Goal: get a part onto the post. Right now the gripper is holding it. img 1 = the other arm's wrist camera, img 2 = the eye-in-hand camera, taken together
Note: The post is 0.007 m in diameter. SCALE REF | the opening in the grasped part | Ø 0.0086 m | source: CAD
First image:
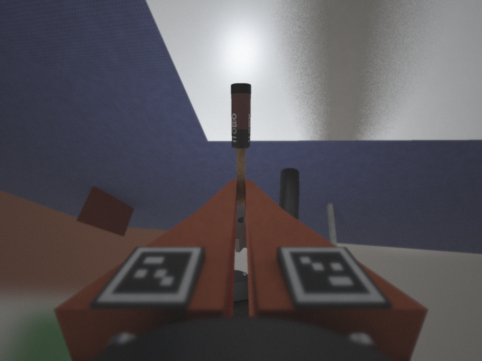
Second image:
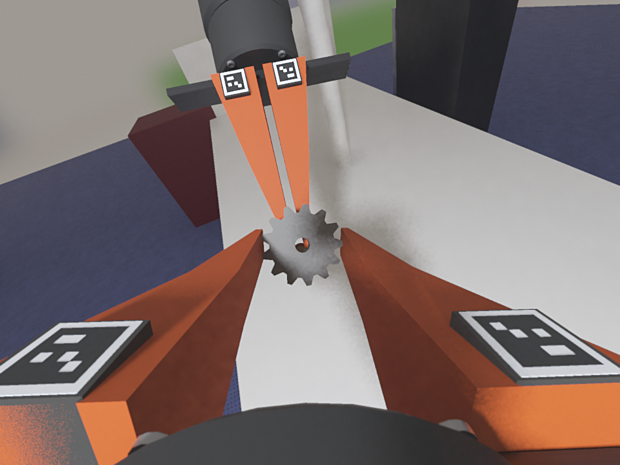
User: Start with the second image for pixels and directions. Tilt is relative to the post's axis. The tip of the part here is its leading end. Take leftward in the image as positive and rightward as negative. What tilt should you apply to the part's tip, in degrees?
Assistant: -3°
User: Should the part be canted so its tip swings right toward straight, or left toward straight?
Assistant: Right
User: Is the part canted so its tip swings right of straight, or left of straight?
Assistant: Left
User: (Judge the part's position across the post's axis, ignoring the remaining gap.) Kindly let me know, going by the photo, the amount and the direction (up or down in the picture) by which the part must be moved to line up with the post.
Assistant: Down, 5 mm
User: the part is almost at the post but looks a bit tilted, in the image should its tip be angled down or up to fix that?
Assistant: its tip should be angled down.
